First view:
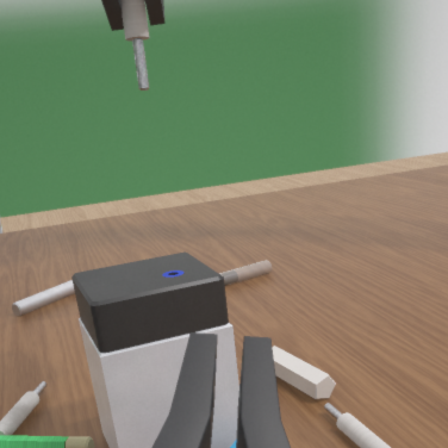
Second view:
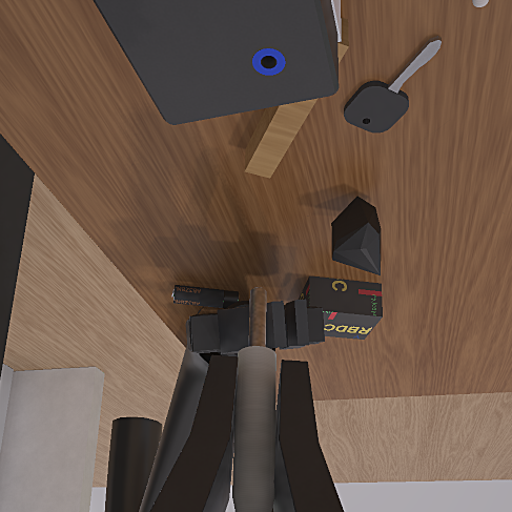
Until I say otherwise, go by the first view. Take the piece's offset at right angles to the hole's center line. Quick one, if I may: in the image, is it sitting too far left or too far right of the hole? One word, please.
left

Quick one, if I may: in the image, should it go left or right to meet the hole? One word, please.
right

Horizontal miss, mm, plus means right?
-1 mm

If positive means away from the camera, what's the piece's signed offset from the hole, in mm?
+2 mm

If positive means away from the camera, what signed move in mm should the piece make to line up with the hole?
-2 mm

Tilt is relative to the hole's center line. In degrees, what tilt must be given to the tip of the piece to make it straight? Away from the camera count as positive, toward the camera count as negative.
+6°
